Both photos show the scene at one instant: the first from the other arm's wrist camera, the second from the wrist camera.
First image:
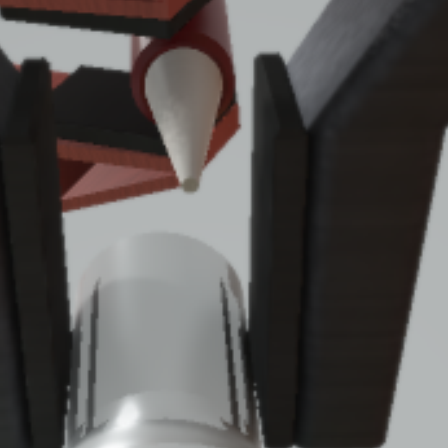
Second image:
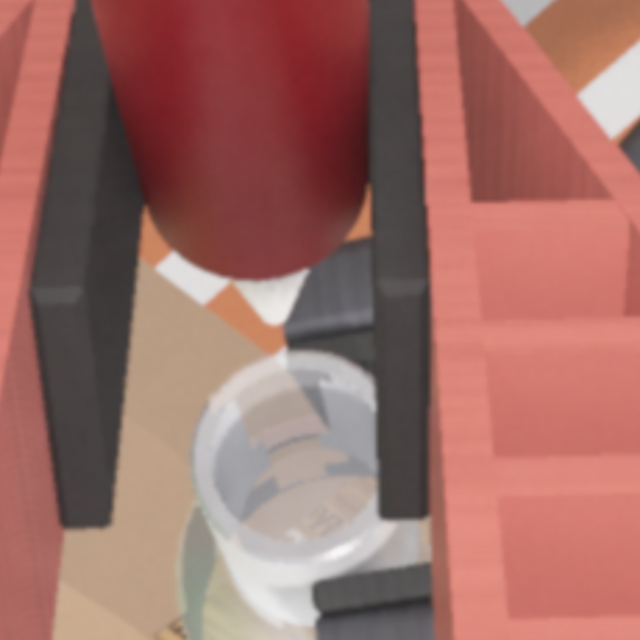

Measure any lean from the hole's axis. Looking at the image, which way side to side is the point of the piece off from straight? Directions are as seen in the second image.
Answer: Left

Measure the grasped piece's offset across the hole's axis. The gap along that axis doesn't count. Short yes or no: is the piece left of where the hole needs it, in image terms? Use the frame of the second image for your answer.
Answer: No

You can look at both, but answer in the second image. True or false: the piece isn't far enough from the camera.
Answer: False
